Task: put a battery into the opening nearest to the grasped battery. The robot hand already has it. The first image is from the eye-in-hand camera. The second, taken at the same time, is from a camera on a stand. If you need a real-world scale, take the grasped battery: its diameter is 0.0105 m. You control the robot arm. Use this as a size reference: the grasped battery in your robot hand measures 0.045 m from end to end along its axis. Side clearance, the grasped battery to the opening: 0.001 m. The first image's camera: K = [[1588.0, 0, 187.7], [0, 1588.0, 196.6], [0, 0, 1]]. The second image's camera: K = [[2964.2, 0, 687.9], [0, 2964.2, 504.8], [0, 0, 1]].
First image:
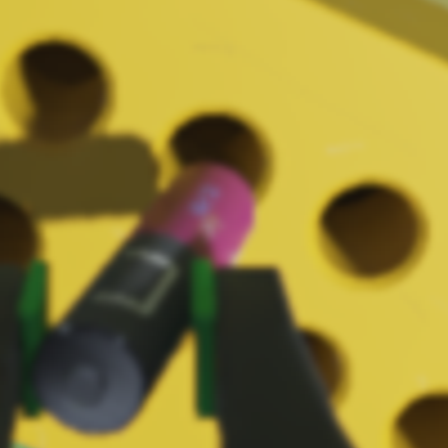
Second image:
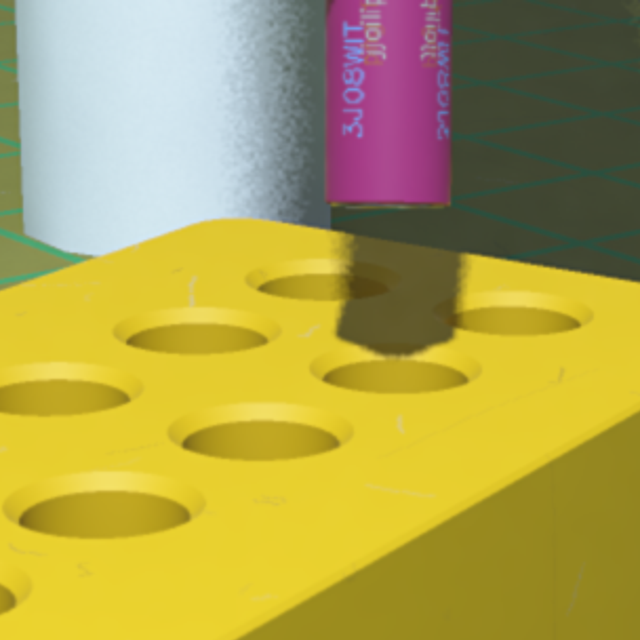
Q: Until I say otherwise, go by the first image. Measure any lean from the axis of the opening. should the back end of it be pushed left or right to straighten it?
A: right
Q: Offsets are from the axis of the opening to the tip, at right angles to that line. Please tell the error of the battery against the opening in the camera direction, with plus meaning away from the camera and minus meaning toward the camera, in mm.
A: +0.8 mm
